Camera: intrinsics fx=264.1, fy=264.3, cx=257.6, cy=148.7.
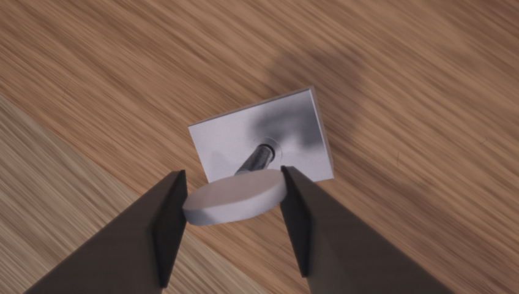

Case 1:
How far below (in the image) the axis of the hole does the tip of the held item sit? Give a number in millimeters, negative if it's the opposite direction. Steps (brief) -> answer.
Leading end at (263, 154), hole at (264, 153)
Gap along the axis ≈ 2.3 mm
Pushed straight in, it lands at (264, 153)
Its miss has a component of 0.1 px up in the image
Scale that way ≈ 1.82 px/mm
Offset = 0.1 / 1.82 = 0.1 mm
Answer: -0.1
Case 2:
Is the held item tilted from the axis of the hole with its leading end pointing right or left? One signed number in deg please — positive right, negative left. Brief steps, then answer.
Leading end at (263, 154)
50 mm back along its center line: (230, 200)
If it were straight, that would be at (230, 200)
The difference has a component of 0.2 px right
At about 2.81 px/mm, that's 0.2 / 2.81 = 0.1 mm
Its tail end leans asin(0.1 / 50) = 0° that way
Answer: 0
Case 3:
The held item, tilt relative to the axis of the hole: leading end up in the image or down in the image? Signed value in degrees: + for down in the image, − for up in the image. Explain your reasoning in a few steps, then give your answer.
Leading end at (263, 154)
50 mm back along its center line: (230, 200)
If it were straight, that would be at (230, 200)
The difference has a component of 0.4 px down in the image
At about 2.65 px/mm, that's 0.4 / 2.65 = 0.2 mm
Its tail end leans asin(0.2 / 50) = 0° that way
Answer: 0
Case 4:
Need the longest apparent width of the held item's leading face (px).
19 px
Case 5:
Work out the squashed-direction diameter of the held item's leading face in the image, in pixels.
17 px
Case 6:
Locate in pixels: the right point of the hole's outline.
(274, 154)
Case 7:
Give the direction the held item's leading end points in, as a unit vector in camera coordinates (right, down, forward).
[0.24, -0.29, 0.93]
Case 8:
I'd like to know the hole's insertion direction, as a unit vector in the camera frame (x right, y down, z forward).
[0.25, -0.29, 0.93]
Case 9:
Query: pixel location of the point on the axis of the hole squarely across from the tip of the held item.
(263, 155)
